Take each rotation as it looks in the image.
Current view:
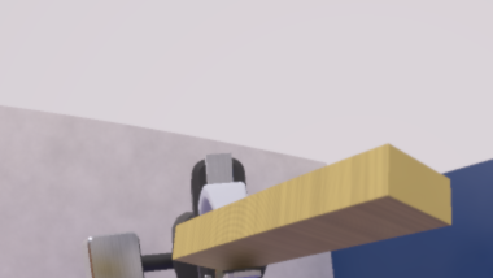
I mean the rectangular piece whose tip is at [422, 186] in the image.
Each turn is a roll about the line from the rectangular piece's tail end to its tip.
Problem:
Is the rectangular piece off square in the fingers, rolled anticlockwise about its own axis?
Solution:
No
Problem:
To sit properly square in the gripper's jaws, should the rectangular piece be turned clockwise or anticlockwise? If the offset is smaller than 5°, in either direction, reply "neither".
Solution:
Anticlockwise
